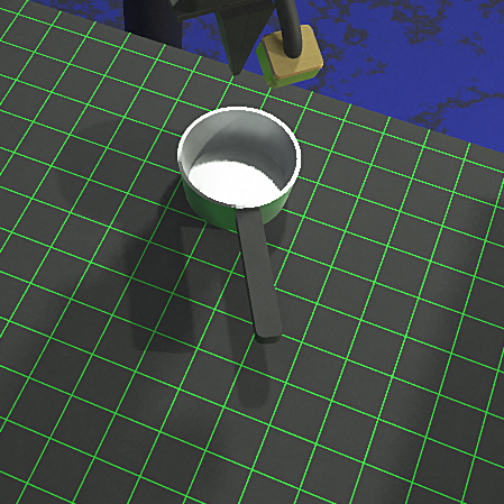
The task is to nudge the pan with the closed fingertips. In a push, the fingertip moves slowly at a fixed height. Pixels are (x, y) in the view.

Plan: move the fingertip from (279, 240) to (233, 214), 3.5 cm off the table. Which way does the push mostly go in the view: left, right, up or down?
left

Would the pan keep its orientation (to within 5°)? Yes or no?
No
